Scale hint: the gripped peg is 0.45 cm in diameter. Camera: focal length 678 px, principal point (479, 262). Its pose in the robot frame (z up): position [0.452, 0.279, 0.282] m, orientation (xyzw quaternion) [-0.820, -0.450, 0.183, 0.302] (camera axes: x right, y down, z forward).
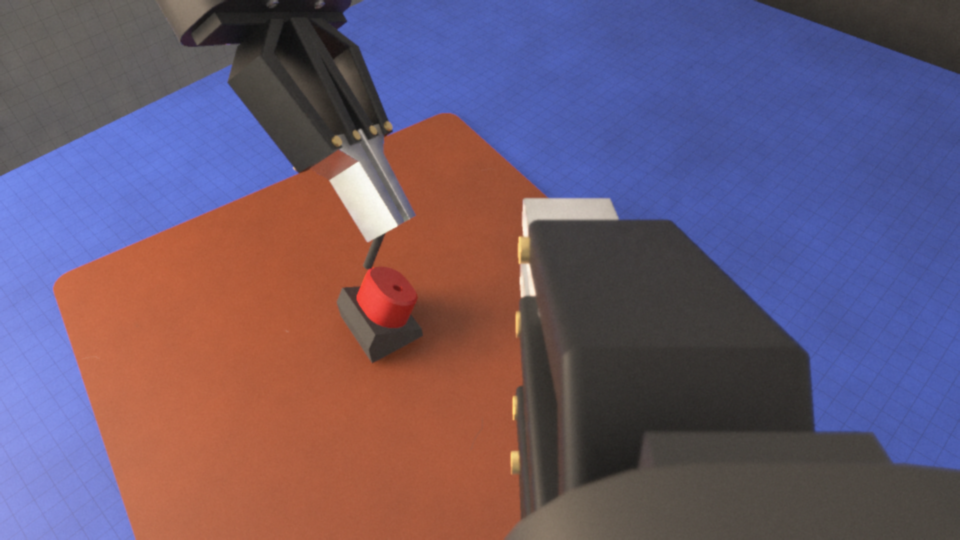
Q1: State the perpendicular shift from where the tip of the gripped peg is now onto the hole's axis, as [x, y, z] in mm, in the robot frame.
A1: [15.1, 9.2, -5.3]
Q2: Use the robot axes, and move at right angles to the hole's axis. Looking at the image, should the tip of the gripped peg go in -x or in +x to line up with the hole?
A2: +x
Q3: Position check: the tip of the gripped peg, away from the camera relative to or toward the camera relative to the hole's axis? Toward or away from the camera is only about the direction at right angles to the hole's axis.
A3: away
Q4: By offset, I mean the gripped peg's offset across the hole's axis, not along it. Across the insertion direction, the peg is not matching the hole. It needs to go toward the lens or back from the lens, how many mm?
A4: Toward the lens, 4.3 mm.
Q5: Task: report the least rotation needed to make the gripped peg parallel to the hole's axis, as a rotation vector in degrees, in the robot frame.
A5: [-2, -1, 0]
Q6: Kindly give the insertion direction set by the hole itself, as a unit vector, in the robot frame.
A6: [0.01, -0.52, -0.86]
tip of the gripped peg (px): (367, 267)
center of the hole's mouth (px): (397, 288)
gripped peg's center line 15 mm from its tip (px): (376, 243)
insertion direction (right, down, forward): [-0.40, 0.79, 0.47]
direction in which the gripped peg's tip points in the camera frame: [-0.39, 0.78, 0.50]
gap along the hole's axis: 1.3 mm
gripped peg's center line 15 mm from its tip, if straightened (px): (377, 243)
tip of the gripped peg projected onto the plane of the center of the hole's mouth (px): (366, 269)
